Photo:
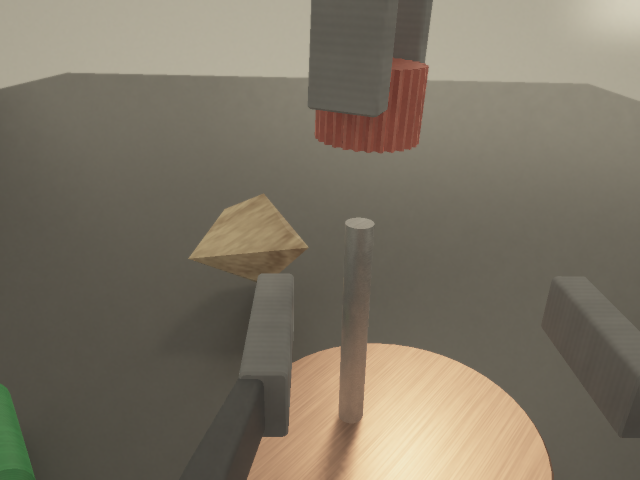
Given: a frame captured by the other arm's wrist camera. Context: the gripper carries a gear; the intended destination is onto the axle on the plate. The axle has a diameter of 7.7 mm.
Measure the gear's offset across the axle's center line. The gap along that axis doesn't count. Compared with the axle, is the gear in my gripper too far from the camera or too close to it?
It's too far from the camera.

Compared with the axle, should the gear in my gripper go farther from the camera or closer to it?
It should go closer to the camera.

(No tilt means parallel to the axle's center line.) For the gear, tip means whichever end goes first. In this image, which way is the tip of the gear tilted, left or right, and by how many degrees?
Left, 2.0 degrees

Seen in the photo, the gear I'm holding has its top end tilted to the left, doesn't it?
No

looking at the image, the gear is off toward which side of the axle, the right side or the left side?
the right side

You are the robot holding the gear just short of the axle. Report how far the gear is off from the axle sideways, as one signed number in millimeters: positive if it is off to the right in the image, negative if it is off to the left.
+0.6 mm
